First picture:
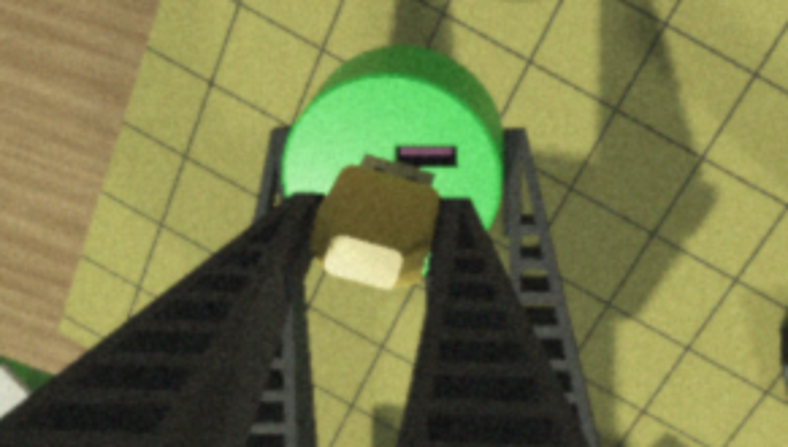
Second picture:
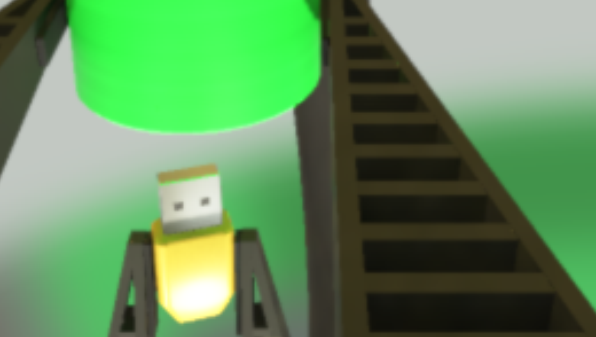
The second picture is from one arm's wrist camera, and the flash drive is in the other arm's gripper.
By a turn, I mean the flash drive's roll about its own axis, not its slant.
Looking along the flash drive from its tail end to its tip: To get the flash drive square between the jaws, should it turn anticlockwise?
yes
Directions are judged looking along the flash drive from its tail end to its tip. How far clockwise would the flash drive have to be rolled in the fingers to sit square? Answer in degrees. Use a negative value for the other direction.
-15
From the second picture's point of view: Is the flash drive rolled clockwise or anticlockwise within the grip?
anticlockwise
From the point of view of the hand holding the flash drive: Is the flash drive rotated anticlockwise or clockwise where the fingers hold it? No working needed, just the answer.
clockwise
